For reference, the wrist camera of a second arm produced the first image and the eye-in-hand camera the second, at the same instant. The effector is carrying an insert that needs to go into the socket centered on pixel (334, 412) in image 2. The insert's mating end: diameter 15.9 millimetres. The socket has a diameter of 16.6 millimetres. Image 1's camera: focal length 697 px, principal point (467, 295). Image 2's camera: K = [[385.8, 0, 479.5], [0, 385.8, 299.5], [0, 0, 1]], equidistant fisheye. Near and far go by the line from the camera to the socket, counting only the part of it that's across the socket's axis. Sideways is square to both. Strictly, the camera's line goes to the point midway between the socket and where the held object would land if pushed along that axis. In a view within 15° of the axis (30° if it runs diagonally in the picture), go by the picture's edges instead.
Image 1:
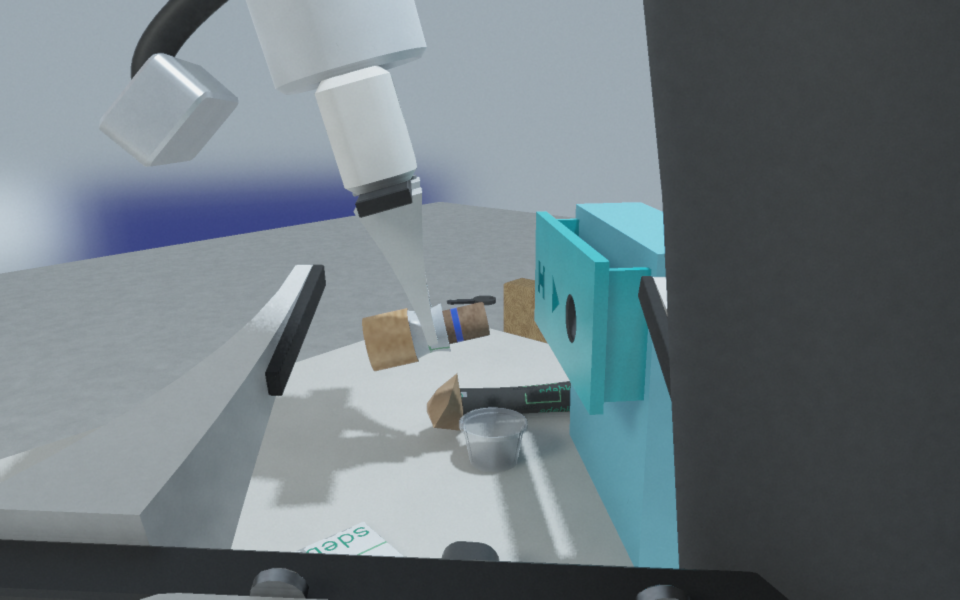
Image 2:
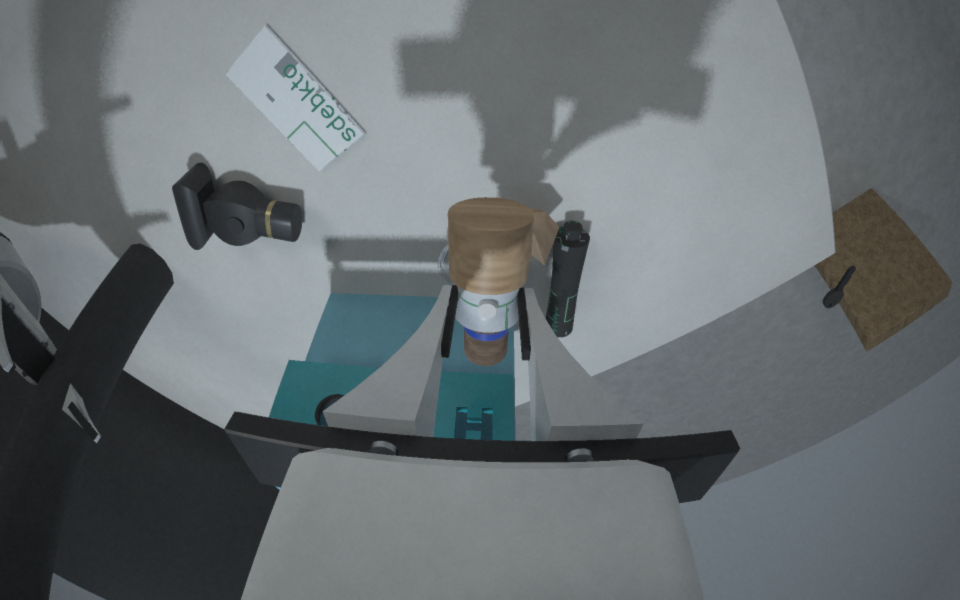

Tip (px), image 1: (486, 318)
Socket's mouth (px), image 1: (570, 318)
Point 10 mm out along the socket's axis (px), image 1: (544, 319)
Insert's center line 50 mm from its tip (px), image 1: (380, 342)
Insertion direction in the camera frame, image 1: [1.00, -0.04, 0.08]
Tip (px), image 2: (485, 351)
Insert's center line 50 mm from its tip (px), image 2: (490, 229)
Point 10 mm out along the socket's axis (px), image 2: (327, 401)
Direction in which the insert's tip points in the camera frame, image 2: [-0.02, 0.81, 0.59]
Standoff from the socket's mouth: 24.7 mm
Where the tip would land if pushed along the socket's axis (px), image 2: (484, 385)
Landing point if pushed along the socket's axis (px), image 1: (539, 316)

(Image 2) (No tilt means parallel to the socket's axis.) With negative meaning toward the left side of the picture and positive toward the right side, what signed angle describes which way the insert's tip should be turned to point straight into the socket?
+4°

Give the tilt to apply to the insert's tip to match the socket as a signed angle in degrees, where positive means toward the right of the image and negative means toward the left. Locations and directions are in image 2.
+4°

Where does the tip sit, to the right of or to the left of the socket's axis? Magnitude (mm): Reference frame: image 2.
Right, 64.6 mm

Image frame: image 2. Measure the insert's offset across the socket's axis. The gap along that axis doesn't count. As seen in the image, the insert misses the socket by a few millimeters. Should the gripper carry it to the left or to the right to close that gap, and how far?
To the left, 64.6 mm

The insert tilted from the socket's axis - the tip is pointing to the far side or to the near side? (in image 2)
Near side

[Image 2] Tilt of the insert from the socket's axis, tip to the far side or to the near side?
Near side
